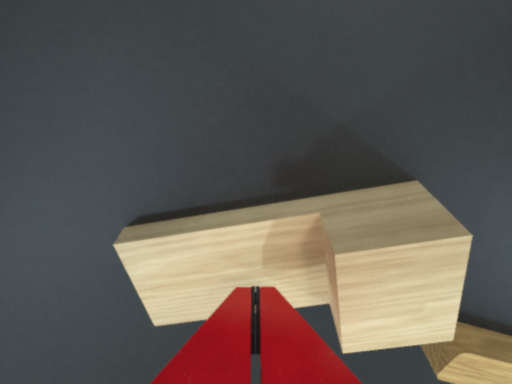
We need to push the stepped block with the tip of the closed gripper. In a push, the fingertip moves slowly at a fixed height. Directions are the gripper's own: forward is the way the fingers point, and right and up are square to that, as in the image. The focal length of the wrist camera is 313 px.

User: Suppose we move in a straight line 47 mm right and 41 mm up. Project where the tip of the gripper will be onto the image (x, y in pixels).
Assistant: (382, 216)

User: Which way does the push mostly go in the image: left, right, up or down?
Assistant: right

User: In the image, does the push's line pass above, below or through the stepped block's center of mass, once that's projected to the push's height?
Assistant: Above it

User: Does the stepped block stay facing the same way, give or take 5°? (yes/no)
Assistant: no
